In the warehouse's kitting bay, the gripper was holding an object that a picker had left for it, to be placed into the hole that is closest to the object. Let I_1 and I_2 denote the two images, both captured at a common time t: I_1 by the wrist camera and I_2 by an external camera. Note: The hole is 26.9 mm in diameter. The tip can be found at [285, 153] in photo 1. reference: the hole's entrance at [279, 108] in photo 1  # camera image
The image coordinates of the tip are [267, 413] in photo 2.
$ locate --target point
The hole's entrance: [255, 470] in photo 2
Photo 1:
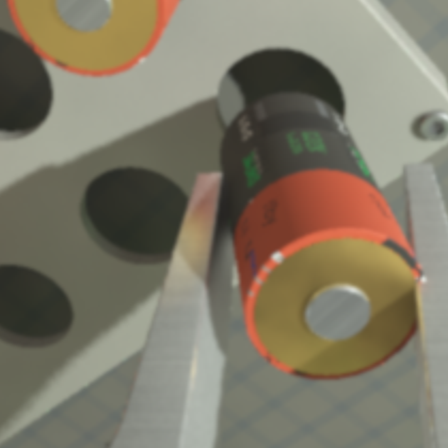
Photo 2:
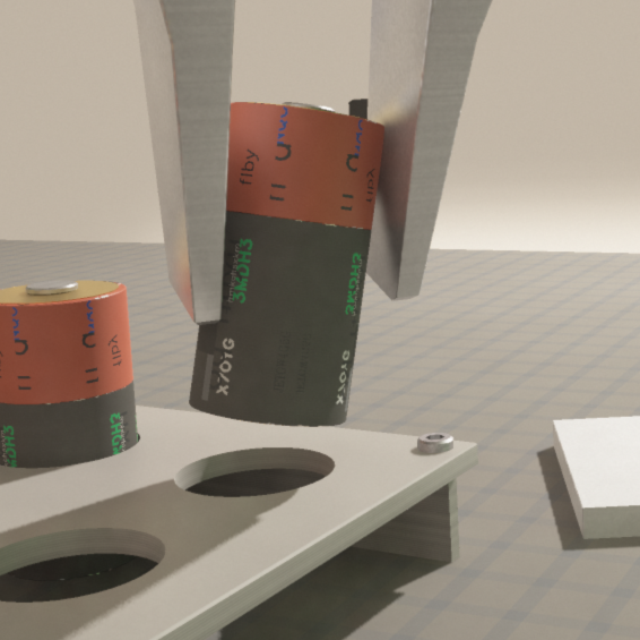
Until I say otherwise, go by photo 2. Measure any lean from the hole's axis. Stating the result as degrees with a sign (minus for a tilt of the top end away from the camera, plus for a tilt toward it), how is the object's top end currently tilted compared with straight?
-6.0°
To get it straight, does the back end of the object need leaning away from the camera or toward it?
Toward the camera
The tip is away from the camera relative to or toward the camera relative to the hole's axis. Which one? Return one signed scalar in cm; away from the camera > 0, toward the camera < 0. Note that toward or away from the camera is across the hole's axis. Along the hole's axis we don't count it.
-0.39
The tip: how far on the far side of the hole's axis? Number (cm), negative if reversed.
-0.39
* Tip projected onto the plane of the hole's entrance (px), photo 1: [288, 127]
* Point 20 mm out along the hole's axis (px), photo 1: [271, 157]
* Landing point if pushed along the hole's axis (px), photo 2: [271, 476]
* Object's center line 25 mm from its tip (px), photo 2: [287, 263]
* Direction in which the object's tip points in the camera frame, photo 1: [-0.09, -0.42, 0.90]
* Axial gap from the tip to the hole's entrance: 1.08 cm
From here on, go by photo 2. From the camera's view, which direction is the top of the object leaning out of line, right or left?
Right
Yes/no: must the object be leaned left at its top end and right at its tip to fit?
yes
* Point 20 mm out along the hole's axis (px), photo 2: [248, 355]
